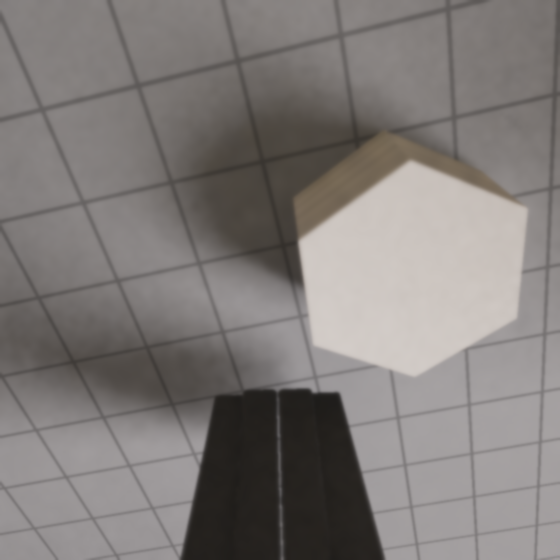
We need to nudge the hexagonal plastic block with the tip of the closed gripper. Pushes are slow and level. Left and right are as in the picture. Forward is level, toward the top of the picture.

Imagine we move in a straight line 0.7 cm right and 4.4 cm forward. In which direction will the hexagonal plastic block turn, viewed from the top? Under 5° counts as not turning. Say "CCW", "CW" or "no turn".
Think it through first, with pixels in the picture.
The push goes from (278, 432) to (325, 219).
In the picture, it goes mostly up.
The center of mass is at (399, 255).
The push's line passes left of the center of mass.
Pushing up, left of the center of mass, turns it clockwise.
Answer: CW
